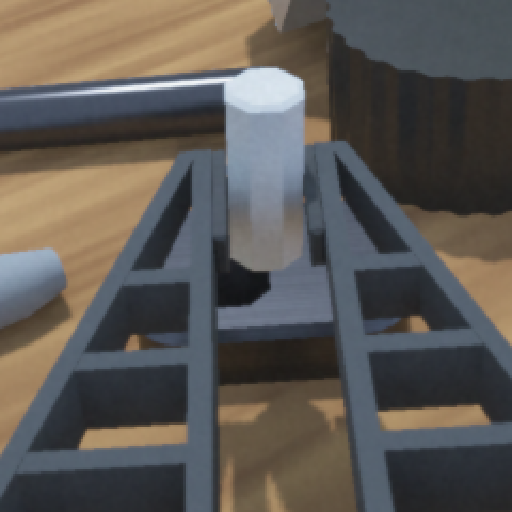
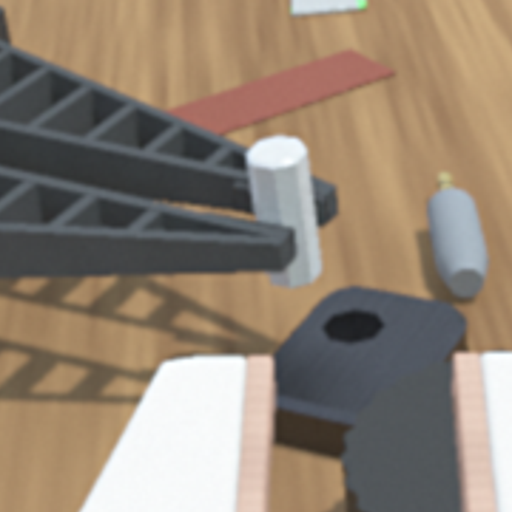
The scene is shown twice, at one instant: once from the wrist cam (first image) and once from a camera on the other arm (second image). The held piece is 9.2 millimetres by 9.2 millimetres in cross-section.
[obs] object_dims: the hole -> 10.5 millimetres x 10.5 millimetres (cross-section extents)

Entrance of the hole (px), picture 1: (232,281)
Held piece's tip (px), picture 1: (265,250)
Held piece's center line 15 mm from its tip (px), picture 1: (264,156)
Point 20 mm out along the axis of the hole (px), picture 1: (221,167)
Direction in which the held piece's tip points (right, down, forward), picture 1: [0.03, 0.82, 0.56]
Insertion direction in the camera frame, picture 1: [0.08, 0.82, 0.56]
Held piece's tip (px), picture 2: (293,274)
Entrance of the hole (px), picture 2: (353,326)
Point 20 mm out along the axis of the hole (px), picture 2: (344,229)
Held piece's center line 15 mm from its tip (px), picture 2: (283,201)
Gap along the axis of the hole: 12 mm
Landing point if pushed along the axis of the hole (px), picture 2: (300,332)
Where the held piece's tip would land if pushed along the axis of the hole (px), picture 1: (270,318)
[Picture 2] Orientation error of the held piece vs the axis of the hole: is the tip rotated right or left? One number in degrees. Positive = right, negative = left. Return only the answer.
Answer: 1
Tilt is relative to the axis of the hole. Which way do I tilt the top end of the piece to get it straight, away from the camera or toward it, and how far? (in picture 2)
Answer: Away from the camera, 3 degrees
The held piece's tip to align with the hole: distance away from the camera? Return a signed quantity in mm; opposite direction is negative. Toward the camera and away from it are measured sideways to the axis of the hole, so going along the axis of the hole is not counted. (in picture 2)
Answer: 0
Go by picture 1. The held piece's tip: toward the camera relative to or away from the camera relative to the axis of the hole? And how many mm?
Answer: Toward, 8 mm
